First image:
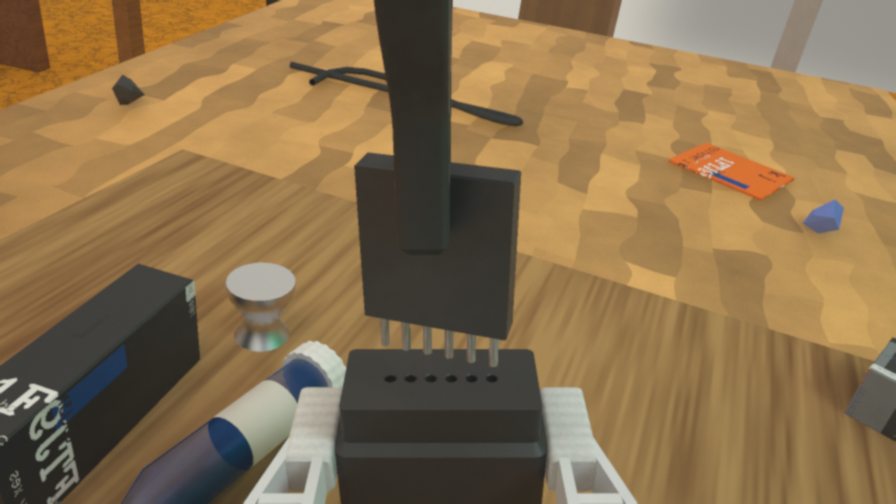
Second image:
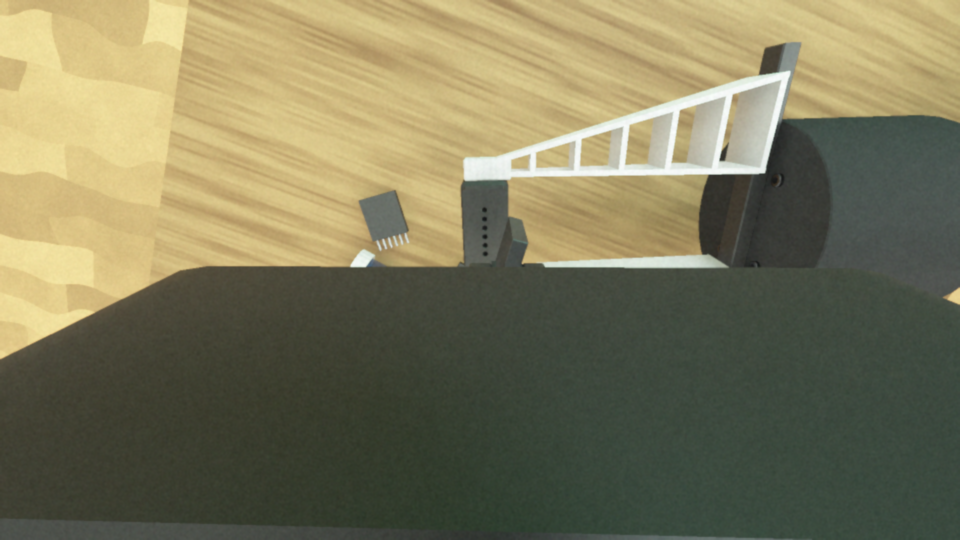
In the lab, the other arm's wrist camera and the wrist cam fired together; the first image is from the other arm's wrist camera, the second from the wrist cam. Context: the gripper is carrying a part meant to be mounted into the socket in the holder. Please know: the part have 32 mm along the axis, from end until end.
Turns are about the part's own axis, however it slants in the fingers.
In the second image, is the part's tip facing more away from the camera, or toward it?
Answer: away

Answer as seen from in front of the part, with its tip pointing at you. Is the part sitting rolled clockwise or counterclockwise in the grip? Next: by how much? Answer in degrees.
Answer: counterclockwise, 15.6 deg
